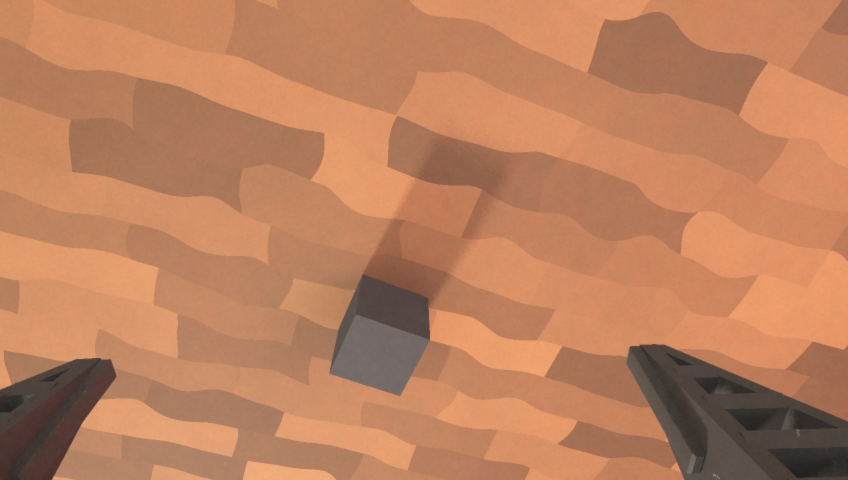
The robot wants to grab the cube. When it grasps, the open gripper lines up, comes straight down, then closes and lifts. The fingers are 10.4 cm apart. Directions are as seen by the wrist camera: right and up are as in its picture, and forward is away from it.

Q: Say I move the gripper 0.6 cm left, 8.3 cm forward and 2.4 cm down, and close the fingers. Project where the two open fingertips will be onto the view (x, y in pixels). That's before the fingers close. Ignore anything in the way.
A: (231, 378) and (521, 370)

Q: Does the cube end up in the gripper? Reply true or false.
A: false

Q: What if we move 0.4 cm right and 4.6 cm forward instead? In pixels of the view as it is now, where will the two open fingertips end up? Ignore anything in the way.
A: (219, 329) and (579, 320)

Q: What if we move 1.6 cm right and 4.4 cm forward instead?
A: (259, 330) and (623, 321)
